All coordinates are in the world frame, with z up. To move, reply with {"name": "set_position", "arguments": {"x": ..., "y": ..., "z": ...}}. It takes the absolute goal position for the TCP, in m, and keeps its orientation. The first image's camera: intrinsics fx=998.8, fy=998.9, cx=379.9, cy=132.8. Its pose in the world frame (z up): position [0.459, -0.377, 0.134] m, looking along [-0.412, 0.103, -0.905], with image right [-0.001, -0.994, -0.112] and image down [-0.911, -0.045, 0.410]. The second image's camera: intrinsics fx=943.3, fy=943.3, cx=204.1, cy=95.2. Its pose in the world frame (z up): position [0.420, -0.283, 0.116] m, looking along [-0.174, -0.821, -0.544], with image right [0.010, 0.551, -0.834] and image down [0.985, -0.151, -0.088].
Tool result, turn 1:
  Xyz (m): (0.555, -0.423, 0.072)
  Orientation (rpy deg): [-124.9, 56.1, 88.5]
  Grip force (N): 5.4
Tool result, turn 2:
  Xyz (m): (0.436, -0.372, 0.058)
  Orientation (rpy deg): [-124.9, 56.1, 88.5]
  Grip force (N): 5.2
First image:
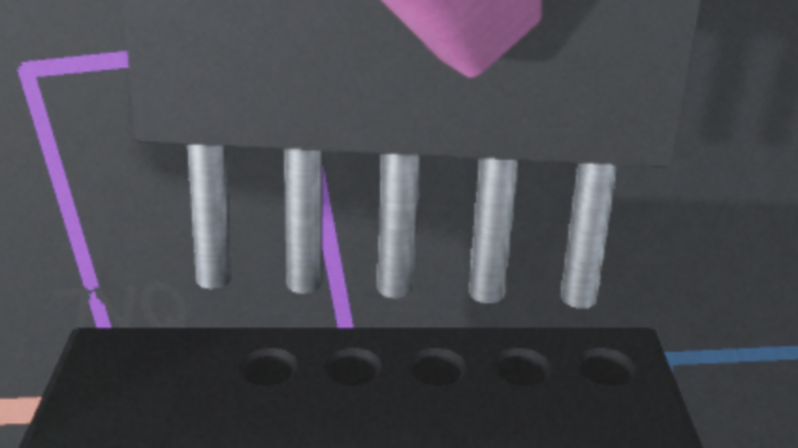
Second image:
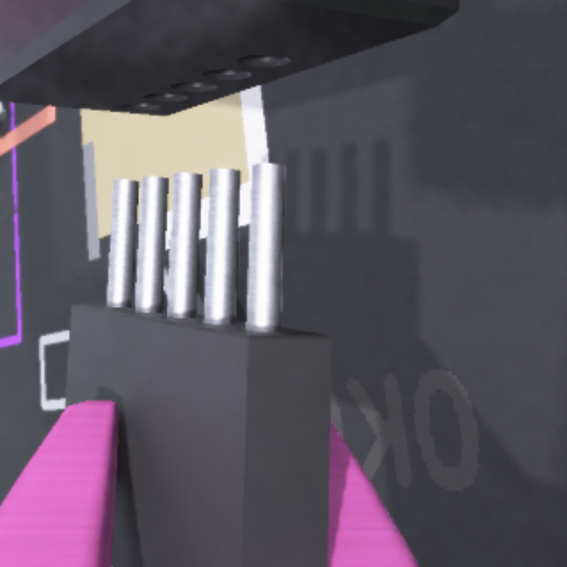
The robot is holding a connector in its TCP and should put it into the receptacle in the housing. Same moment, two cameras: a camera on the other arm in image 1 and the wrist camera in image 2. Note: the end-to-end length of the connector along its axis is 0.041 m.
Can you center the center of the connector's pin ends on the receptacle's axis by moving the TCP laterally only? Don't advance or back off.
{"name": "set_position", "arguments": {"x": 0.436, "y": -0.376, "z": 0.055}}
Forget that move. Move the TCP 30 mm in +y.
{"name": "set_position", "arguments": {"x": 0.436, "y": -0.342, "z": 0.058}}
